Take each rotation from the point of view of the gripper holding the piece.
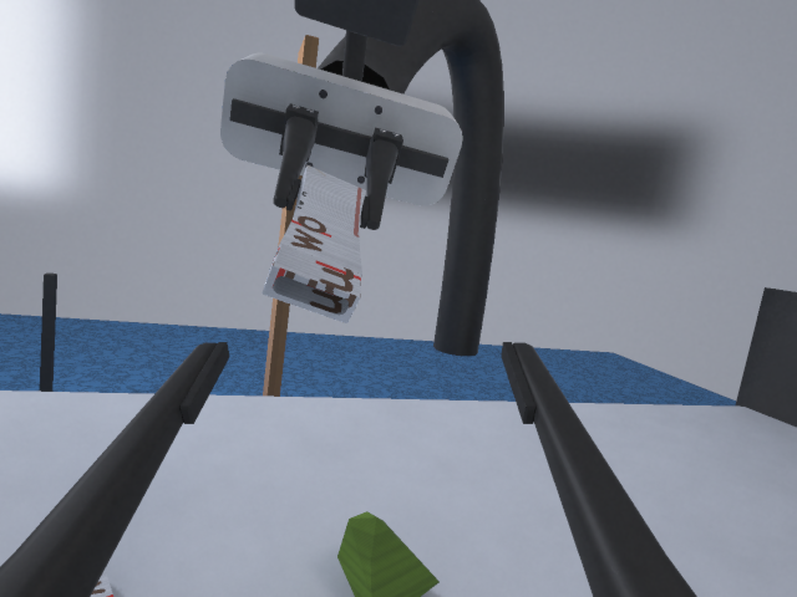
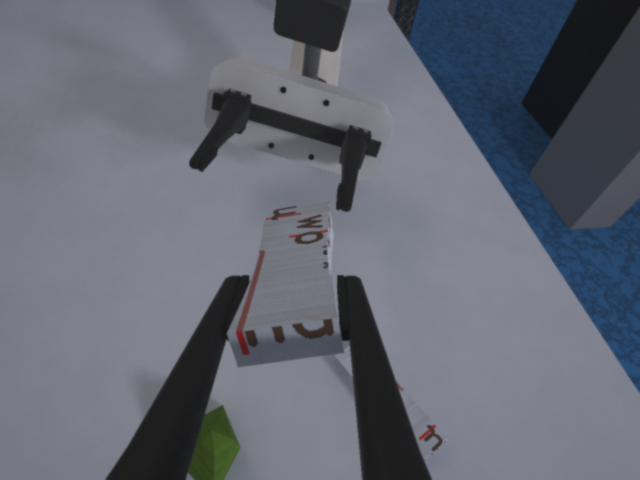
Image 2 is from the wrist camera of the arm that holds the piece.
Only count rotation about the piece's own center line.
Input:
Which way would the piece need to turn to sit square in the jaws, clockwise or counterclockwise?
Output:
Clockwise
